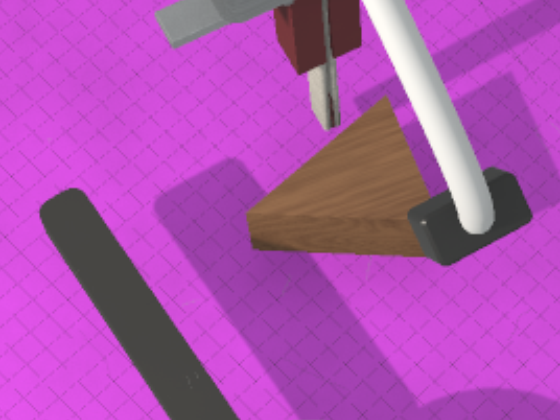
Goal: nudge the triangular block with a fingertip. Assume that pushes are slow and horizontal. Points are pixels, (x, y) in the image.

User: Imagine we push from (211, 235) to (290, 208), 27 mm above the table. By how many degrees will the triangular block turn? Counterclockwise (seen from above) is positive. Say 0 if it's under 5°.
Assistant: 0
